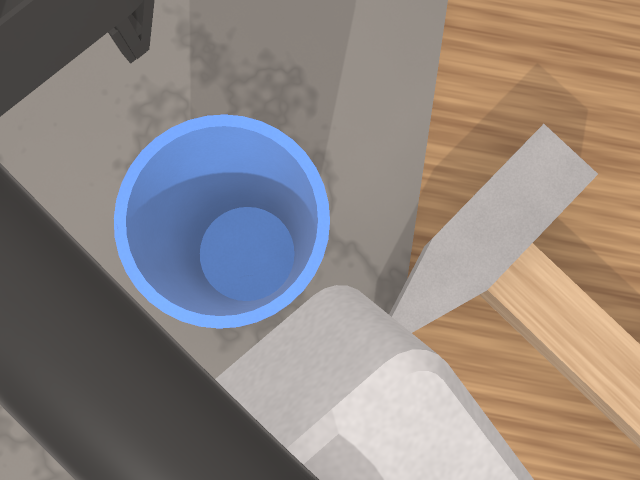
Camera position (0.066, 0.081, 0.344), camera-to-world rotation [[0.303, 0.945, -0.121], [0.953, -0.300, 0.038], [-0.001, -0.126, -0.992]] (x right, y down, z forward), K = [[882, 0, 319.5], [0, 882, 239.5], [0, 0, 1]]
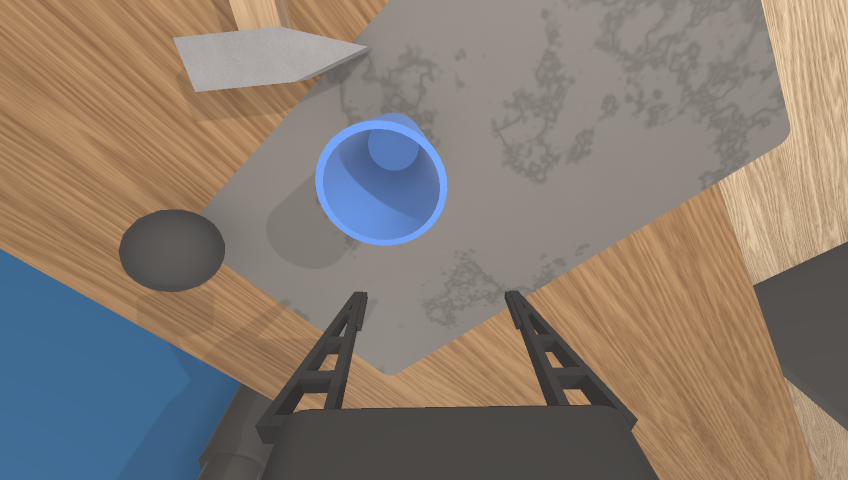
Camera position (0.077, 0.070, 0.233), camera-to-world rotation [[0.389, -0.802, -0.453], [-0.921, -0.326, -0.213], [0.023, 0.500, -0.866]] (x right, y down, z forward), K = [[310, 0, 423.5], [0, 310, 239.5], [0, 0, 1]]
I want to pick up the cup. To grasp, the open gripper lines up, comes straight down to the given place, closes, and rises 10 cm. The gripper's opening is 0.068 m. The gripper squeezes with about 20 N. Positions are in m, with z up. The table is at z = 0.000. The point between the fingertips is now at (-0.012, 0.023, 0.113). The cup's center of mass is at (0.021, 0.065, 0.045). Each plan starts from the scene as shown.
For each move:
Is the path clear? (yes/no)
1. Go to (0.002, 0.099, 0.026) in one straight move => no
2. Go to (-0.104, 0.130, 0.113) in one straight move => yes
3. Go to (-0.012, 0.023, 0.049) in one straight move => yes
